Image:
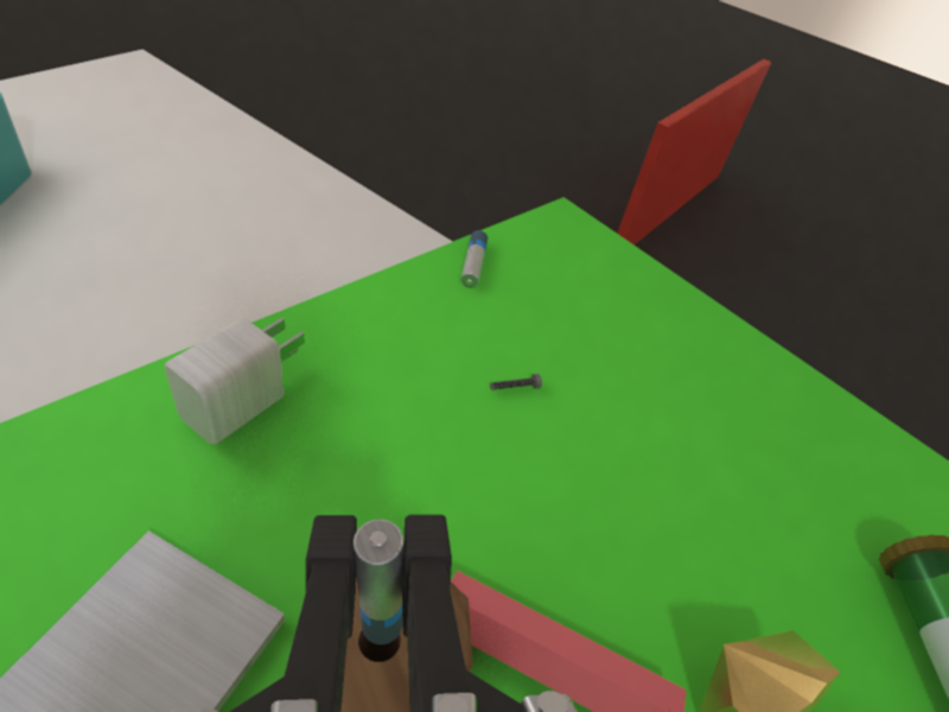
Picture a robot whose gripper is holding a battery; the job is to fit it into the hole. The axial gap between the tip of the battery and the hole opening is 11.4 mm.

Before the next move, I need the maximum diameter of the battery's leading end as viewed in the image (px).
40 px

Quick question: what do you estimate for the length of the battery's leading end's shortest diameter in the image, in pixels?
38 px

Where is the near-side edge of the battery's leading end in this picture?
x=380, y=644

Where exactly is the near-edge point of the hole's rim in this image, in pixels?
x=377, y=662

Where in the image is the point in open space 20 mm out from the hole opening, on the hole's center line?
x=383, y=610

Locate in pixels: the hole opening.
x=379, y=640

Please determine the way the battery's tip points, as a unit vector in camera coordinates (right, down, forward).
[-0.08, 0.70, 0.71]

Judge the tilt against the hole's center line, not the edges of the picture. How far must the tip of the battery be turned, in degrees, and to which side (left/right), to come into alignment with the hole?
3.7 degrees, left

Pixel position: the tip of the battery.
x=382, y=624

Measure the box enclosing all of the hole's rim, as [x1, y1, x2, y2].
[358, 619, 400, 662]

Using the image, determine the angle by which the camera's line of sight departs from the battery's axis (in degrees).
22.0°

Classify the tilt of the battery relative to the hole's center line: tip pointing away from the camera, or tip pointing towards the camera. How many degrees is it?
Towards, 0.2°
